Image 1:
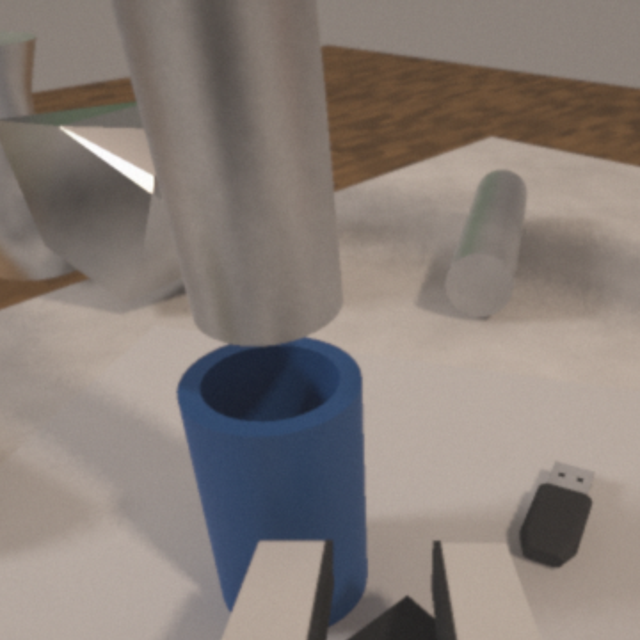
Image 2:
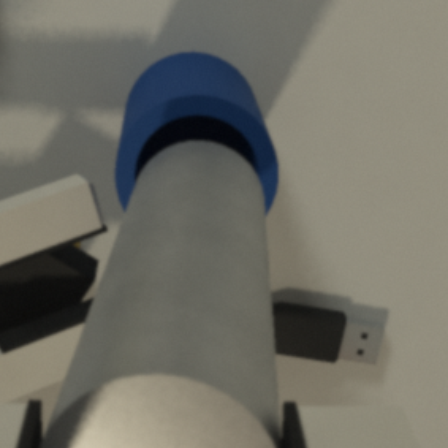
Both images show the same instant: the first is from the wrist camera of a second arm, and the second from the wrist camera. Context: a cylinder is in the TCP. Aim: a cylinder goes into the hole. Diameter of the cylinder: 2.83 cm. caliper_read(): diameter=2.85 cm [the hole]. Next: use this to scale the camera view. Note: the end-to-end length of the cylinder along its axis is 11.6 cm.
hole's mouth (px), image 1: (270, 380)
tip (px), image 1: (268, 304)
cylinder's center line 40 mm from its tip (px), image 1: (228, 71)
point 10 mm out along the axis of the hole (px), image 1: (265, 337)
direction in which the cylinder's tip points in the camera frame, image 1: [0.03, 0.76, 0.65]
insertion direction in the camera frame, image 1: [0.00, 0.80, 0.60]
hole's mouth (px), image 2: (196, 175)
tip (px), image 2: (198, 205)
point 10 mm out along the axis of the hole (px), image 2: (198, 188)
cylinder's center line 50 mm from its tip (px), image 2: (186, 286)
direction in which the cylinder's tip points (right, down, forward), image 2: [0.06, -0.29, 0.96]
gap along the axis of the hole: 17.5 mm
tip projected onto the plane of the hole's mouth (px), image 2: (196, 182)
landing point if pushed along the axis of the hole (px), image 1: (277, 381)
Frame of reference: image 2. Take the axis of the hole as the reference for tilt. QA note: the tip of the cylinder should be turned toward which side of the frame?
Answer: Left
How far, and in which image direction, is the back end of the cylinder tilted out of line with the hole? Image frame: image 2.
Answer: 4° to the left
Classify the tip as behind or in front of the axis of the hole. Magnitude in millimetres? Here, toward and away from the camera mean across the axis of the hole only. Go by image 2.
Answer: behind, 1.6 mm
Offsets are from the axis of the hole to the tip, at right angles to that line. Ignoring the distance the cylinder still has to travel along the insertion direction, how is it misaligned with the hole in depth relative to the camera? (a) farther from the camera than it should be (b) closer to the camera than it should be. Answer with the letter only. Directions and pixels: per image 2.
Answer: a
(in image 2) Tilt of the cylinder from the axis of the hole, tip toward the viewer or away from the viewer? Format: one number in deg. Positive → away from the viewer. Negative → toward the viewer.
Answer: 1
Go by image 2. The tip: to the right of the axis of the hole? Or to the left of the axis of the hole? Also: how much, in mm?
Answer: left, 0.3 mm
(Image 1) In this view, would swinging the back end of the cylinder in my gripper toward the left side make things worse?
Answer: Yes
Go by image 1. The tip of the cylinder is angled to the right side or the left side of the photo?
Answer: It is angled to the right side.
